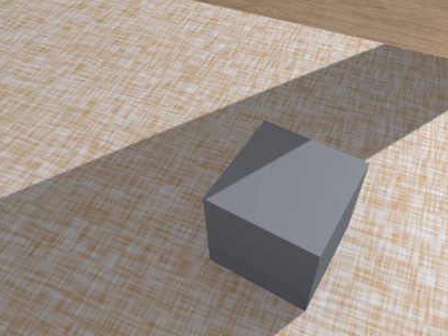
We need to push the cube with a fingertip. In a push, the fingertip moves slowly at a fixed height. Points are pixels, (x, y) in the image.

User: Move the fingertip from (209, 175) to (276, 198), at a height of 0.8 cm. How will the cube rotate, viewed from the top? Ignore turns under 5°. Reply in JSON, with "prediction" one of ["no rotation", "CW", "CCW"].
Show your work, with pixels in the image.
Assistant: In the image, it goes mostly right.
The center of mass is at (284, 214). Projected to the push's height, it's at (282, 233).
The push's line passes above the center of mass.
Pushing right, above the center of mass, turns it clockwise.
Answer: {"prediction": "CW"}
